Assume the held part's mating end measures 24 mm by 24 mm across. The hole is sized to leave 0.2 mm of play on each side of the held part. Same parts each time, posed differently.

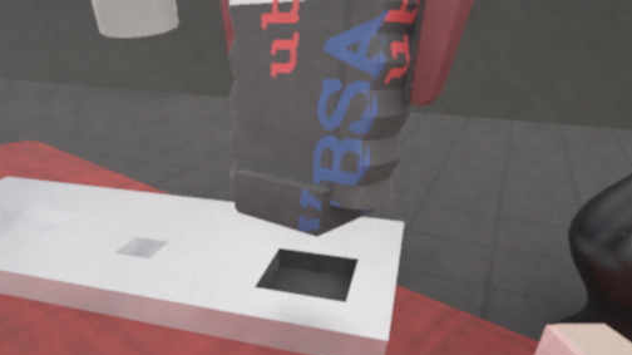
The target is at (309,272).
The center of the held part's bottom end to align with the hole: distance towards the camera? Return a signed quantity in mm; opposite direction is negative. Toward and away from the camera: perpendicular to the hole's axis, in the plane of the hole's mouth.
-6.6
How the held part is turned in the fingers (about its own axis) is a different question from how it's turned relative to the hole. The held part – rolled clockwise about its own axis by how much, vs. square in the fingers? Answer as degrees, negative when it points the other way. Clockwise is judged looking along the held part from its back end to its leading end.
0
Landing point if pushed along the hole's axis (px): (301,284)

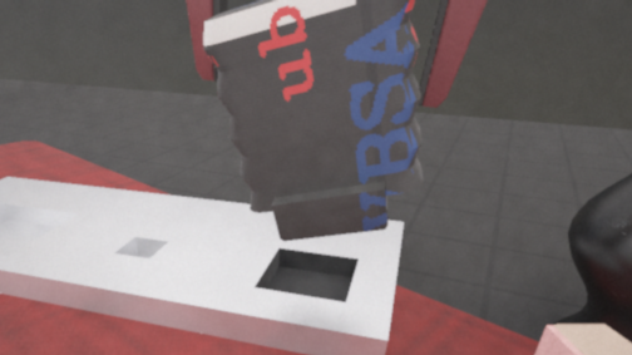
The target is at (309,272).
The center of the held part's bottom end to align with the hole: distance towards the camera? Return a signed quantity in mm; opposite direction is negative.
-4.5
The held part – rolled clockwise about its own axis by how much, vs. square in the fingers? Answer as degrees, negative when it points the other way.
-6
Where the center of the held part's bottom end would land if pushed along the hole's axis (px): (329,282)

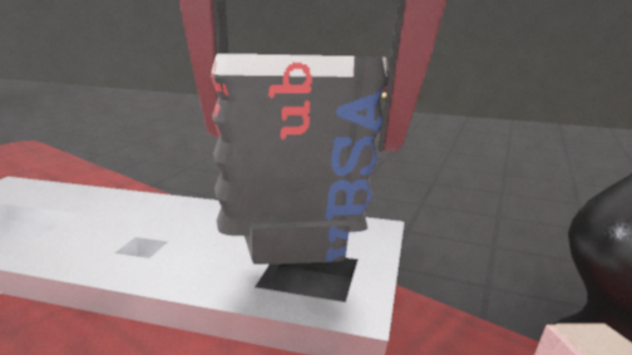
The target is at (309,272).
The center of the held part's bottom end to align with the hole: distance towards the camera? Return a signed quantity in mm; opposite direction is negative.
1.0
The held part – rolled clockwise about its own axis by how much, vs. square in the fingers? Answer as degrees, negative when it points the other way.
-26
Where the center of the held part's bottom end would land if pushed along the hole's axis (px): (288,269)

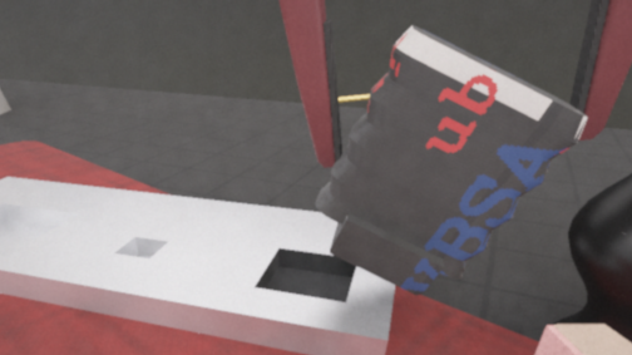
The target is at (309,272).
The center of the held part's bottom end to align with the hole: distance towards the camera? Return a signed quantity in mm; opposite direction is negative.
-2.6
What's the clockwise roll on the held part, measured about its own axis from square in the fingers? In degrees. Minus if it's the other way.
1
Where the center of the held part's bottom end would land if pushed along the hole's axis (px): (370,283)

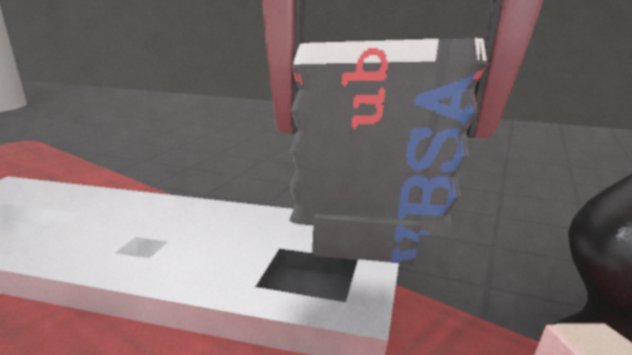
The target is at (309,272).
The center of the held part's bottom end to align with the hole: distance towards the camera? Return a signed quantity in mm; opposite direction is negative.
-0.3
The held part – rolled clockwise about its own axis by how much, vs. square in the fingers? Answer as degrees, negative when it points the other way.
-1
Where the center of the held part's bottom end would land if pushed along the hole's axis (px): (360,277)

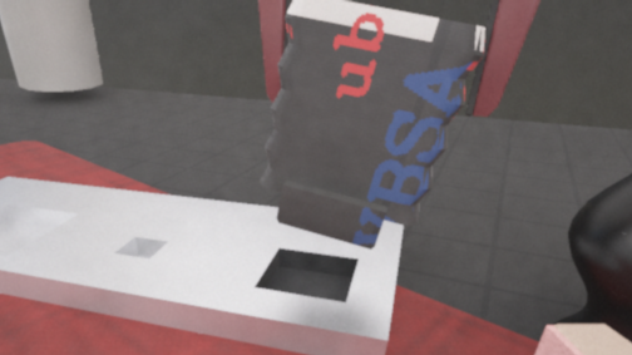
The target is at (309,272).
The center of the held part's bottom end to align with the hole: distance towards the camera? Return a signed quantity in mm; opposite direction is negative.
0.0
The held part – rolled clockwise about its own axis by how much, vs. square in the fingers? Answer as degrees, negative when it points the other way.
-10
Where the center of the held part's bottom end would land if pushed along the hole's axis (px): (327,273)

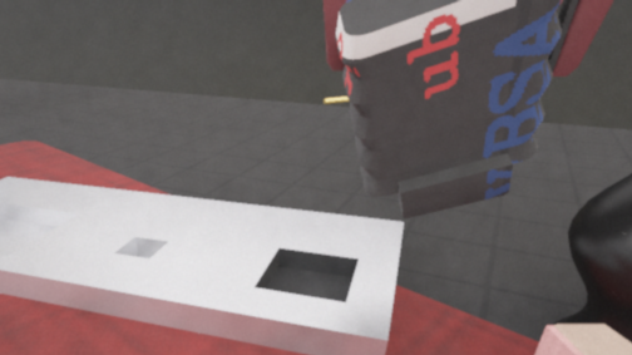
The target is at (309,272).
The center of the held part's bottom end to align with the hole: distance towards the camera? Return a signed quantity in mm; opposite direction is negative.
15.3
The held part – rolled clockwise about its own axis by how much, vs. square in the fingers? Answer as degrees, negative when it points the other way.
-15
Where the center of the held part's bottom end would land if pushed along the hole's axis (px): (422,260)

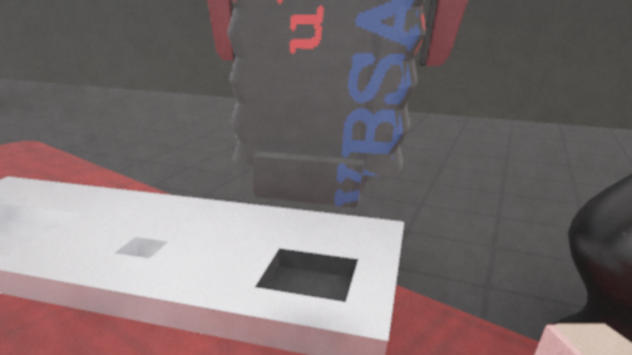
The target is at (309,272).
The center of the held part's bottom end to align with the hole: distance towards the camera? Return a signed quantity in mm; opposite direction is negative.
0.0
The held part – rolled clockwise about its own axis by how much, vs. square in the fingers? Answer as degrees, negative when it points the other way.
0
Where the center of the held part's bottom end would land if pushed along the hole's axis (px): (309,272)
